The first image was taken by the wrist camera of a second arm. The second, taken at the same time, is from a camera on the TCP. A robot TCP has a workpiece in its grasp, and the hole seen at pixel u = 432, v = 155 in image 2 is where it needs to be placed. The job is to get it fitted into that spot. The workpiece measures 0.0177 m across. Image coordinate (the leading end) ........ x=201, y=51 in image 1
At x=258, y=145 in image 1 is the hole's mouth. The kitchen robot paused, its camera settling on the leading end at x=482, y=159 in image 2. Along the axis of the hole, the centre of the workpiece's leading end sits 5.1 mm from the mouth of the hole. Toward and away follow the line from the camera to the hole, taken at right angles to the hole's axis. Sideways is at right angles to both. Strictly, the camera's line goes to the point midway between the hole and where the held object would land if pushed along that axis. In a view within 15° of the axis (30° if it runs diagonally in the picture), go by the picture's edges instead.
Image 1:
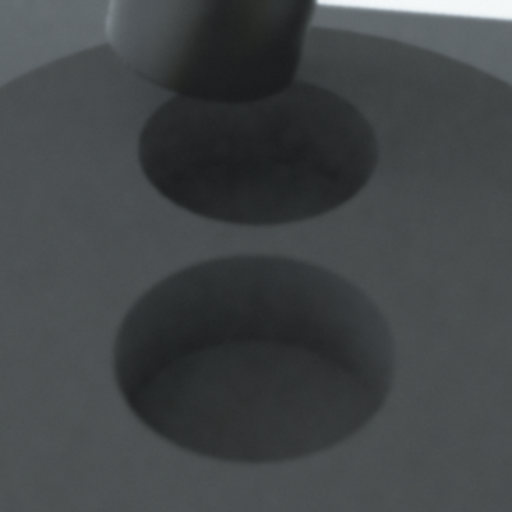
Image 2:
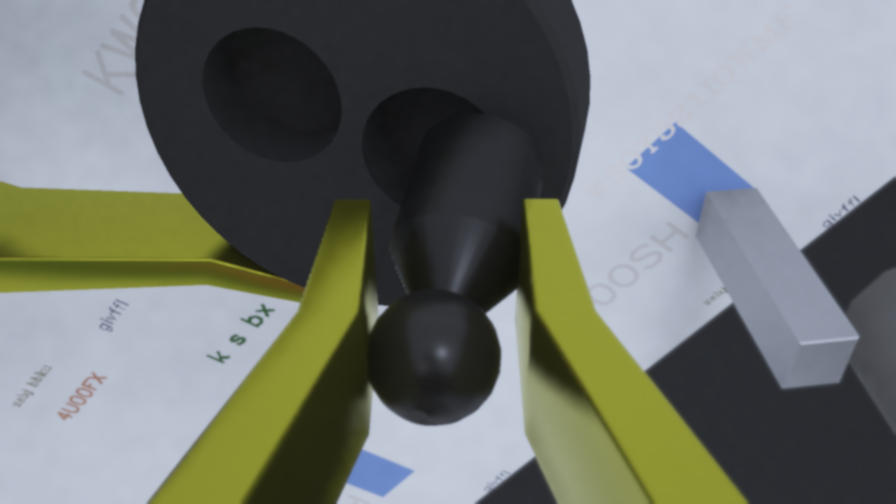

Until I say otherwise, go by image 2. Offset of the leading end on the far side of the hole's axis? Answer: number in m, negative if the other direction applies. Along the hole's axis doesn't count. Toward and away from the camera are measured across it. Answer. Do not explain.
-0.0059
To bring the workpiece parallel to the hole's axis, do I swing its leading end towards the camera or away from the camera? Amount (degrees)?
away, 13°
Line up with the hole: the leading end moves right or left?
left
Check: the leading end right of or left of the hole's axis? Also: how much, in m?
right, 0.0067 m
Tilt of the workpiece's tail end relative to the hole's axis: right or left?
right
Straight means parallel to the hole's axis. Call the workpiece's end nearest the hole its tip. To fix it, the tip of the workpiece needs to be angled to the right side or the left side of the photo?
It needs to be angled to the right side.
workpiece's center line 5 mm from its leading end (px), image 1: x=213, y=2
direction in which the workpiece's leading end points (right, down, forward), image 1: [-0.26, 0.72, 0.65]
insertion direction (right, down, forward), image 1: [-0.02, 0.68, 0.73]
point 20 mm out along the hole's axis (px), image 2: x=396, y=230
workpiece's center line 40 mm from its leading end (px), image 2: x=420, y=408
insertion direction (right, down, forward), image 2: [0.22, -0.57, 0.79]
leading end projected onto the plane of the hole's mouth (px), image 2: x=488, y=142
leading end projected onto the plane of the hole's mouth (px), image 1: x=202, y=97
